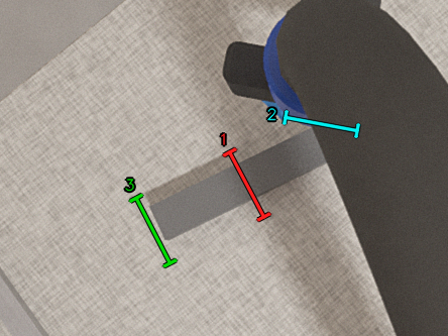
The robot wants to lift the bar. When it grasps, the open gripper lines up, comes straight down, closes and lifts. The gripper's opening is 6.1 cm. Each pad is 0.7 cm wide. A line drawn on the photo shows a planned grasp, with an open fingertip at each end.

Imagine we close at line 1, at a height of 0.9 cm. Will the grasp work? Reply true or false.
true
